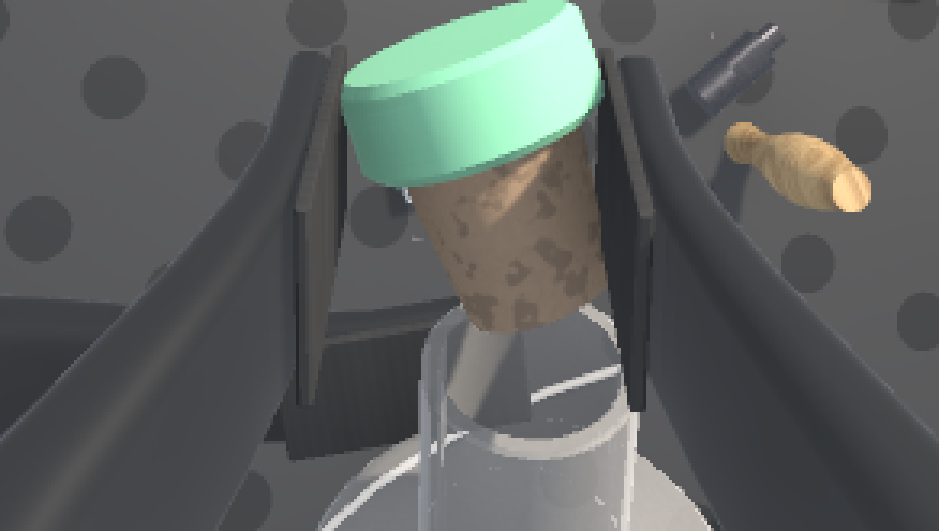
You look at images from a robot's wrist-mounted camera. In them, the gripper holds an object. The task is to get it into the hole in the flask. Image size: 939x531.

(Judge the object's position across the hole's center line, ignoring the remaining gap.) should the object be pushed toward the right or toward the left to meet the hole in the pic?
toward the left
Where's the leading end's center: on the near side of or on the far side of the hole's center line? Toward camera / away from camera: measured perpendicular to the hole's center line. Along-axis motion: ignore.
Near side
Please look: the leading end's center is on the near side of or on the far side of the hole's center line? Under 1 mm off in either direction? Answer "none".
Near side
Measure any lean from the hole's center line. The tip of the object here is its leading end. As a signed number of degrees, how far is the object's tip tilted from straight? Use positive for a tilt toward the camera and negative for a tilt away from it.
+19.8°
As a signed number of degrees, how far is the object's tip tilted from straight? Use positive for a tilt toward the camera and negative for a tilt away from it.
+19.8°
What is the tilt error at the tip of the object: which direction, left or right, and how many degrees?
Right, 21.8°
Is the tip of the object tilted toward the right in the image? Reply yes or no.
yes
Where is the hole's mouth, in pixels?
[530, 364]
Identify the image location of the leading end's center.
[540, 295]
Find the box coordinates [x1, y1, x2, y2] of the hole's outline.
[439, 298, 622, 439]
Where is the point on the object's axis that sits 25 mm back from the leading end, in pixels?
[456, 47]
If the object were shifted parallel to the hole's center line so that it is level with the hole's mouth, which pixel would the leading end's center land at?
[536, 378]
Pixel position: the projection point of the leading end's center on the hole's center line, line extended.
[535, 281]
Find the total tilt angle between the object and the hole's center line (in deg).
29.1°
